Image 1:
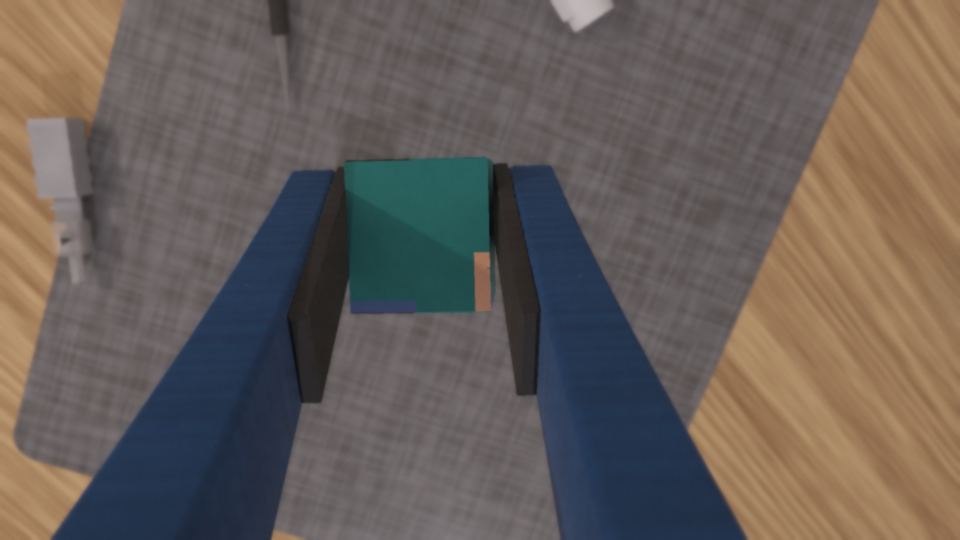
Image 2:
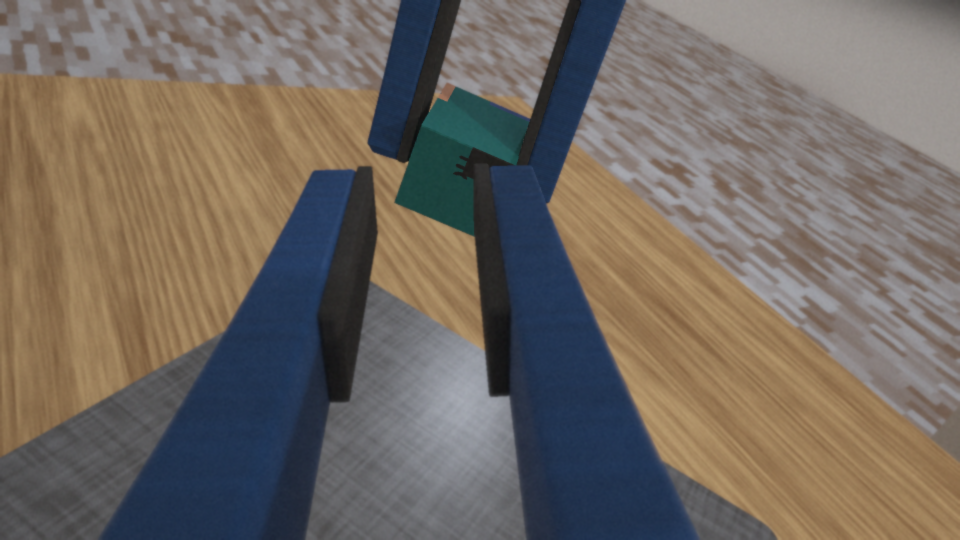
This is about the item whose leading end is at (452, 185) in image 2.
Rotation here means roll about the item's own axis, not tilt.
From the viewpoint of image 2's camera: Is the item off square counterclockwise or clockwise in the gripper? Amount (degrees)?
clockwise, 6°
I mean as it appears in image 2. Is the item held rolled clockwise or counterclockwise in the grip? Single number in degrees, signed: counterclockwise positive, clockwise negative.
-6
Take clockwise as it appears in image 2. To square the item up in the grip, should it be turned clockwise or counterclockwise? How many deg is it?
counterclockwise, 6°
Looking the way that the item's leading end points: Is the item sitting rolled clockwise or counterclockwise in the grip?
counterclockwise
